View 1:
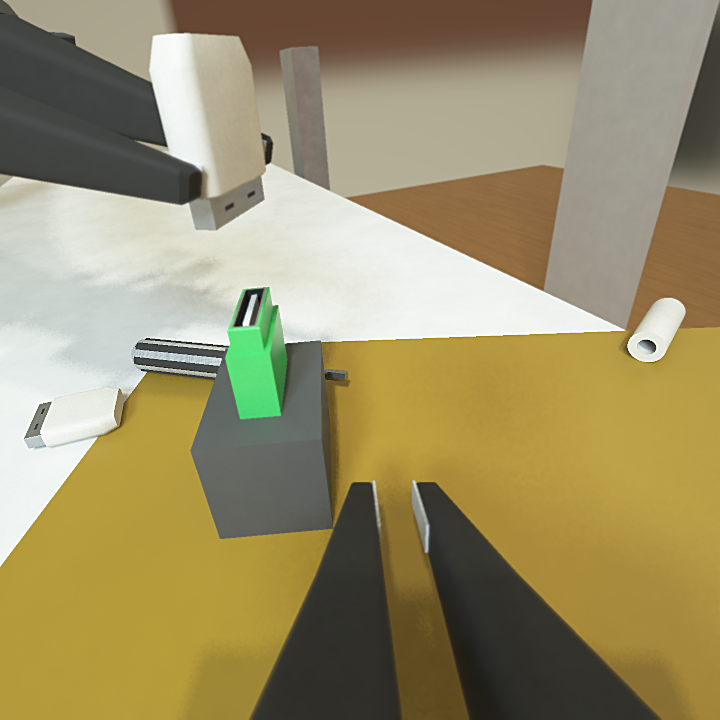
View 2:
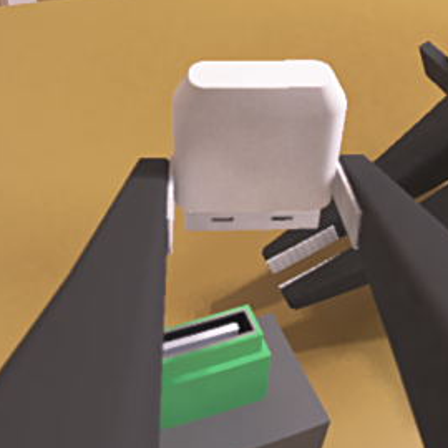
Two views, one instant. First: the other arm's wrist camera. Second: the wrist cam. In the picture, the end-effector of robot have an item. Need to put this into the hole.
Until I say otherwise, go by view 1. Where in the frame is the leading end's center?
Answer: (233, 213)

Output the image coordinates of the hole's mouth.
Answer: (249, 306)

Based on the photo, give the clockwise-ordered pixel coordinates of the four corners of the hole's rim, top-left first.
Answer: (245, 290), (264, 288), (254, 325), (233, 327)

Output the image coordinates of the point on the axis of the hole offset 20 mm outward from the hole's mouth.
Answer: (238, 250)

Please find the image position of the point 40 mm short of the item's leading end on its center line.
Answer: (199, 37)

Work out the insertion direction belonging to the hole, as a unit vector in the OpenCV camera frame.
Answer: [0.07, 0.85, 0.53]

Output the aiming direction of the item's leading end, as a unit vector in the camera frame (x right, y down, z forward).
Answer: [0.05, 0.84, 0.55]

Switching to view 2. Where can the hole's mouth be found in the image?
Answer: (192, 336)

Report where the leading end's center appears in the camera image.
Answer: (250, 220)

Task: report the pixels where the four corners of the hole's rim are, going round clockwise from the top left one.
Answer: (130, 341), (244, 310), (254, 330), (138, 363)

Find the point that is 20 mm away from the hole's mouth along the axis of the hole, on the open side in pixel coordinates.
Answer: (191, 291)

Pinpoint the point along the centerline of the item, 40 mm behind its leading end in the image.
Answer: (261, 74)

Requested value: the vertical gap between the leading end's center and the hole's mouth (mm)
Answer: 35.1 mm

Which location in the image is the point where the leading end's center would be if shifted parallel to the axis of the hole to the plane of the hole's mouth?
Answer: (244, 309)

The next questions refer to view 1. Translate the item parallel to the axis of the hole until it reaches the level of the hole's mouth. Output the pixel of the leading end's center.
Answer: (255, 325)

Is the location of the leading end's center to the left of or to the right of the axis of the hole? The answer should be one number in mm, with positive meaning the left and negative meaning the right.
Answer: -0.5

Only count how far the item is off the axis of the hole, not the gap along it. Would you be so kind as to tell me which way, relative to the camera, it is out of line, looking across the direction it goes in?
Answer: Toward the camera

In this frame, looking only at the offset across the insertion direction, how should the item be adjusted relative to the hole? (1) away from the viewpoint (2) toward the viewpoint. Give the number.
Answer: 1

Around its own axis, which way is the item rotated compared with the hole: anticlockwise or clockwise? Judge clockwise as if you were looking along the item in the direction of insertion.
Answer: Clockwise

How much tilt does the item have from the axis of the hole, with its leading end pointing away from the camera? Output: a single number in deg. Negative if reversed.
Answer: 1

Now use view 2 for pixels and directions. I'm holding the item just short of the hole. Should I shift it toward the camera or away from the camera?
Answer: I should shift it toward the camera.

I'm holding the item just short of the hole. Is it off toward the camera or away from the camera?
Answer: It's off away from the camera.

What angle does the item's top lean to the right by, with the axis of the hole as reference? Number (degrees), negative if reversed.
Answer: 1
